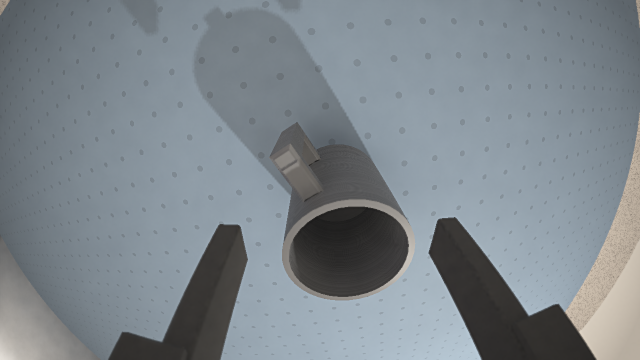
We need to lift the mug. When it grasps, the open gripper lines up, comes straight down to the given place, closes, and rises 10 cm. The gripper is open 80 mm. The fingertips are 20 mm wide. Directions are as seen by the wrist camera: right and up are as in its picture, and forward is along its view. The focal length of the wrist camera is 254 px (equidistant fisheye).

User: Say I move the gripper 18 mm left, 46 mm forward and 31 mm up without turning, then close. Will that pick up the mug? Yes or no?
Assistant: No

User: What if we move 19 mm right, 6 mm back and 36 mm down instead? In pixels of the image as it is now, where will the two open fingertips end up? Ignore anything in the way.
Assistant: (291, 324) and (463, 305)

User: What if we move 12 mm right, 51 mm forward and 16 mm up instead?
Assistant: (288, 195) and (415, 192)

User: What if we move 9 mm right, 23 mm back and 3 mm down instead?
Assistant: (252, 268) and (476, 254)

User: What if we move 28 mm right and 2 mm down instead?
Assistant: (312, 247) and (481, 234)

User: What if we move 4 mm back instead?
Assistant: (242, 243) and (435, 237)

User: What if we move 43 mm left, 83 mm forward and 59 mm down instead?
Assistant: (227, 285) and (326, 287)

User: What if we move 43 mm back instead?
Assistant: (201, 277) and (488, 263)
